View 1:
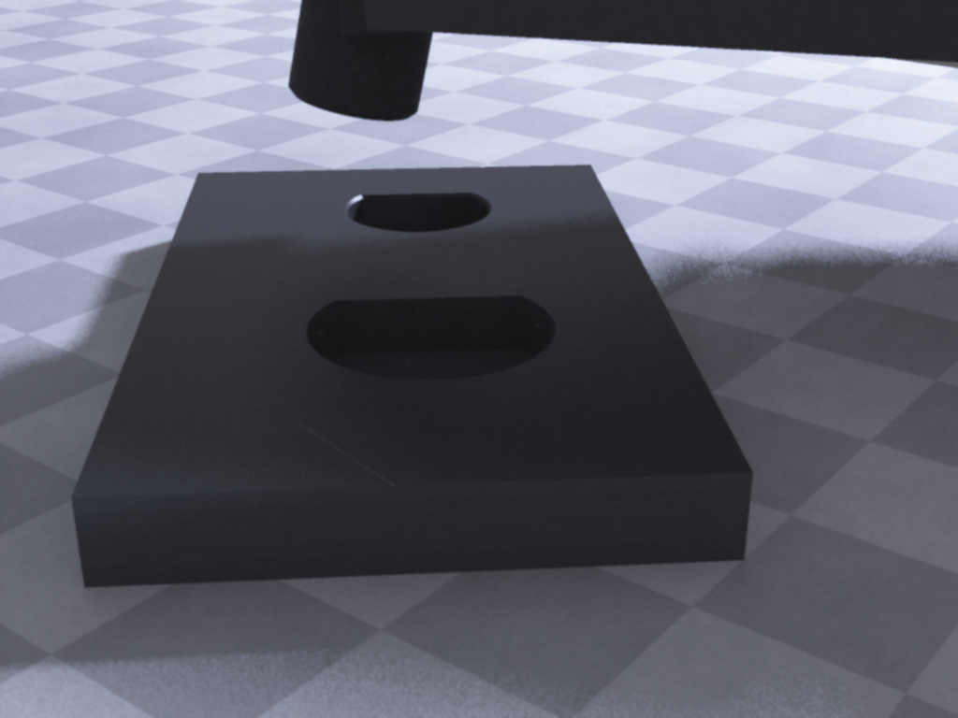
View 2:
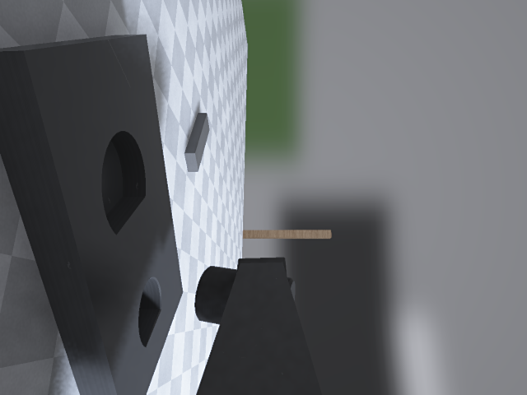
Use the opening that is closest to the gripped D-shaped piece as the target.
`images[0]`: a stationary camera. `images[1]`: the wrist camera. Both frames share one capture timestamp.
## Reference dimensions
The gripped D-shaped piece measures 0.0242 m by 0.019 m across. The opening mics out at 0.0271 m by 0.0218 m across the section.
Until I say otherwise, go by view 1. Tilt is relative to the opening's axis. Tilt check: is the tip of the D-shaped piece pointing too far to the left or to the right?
left
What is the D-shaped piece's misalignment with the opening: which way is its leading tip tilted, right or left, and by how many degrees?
Left, 12 degrees
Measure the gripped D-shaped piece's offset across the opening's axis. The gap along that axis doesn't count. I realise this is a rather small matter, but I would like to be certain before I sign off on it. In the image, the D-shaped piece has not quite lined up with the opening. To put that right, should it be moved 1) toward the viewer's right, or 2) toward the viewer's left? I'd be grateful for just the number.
1
